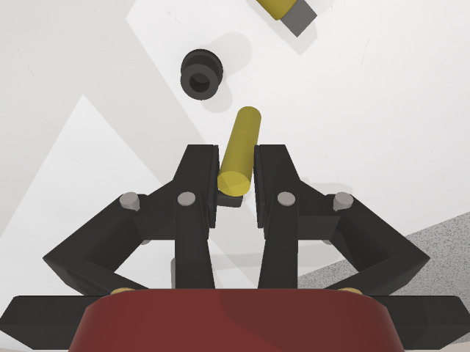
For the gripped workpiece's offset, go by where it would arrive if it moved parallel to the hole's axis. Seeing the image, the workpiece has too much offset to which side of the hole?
The right

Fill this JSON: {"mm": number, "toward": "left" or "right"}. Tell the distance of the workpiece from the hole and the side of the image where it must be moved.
{"mm": 27, "toward": "left"}

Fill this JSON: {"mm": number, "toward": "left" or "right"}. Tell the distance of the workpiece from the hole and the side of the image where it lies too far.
{"mm": 27, "toward": "right"}

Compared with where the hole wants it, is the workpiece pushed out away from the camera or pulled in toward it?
Pulled in

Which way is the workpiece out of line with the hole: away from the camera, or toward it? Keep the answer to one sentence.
It is out of line toward the camera.

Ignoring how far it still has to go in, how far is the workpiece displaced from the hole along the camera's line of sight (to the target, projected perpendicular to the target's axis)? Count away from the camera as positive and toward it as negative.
-8 mm

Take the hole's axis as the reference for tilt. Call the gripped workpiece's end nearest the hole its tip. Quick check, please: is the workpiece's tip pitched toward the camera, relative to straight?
No

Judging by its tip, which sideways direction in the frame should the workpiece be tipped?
Left
